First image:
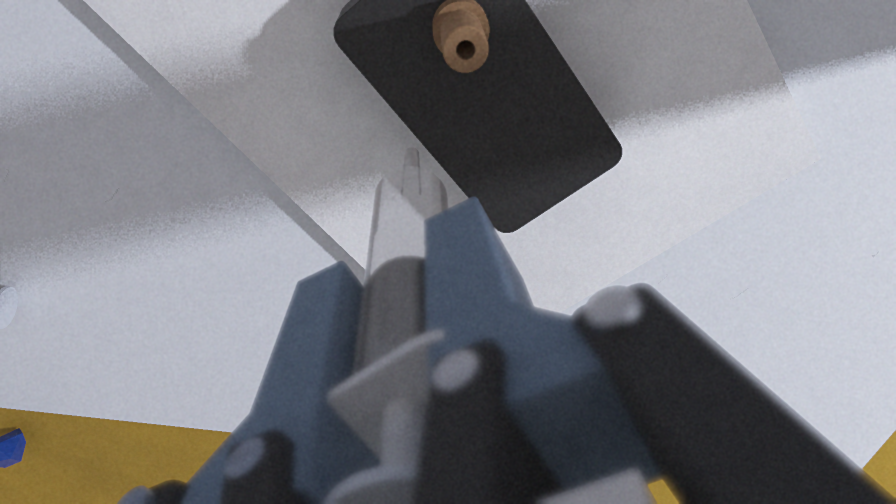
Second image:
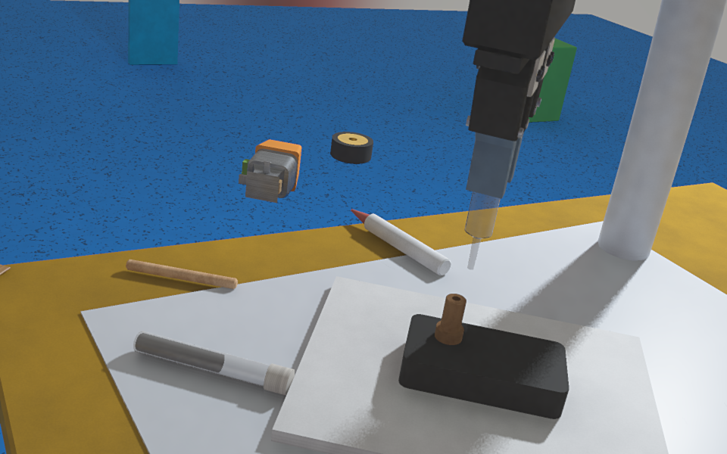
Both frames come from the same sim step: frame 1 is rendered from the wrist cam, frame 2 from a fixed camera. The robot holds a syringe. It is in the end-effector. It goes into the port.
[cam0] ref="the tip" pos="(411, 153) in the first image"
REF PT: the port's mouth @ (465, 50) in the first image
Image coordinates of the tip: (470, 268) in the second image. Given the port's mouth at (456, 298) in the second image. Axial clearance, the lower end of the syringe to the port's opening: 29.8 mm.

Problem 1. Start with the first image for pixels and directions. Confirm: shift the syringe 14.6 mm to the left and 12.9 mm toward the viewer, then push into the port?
No. That move goes the wrong way. Shift the syringe 14.6 mm to the right and 12.9 mm toward the viewer. Then guide it straight in.
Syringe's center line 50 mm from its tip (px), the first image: (409, 291)
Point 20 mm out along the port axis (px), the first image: (471, 74)
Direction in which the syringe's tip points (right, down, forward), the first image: [-0.04, -0.54, 0.84]
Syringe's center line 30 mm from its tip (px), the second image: (482, 215)
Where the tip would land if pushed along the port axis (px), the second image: (459, 318)
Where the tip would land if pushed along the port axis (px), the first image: (412, 106)
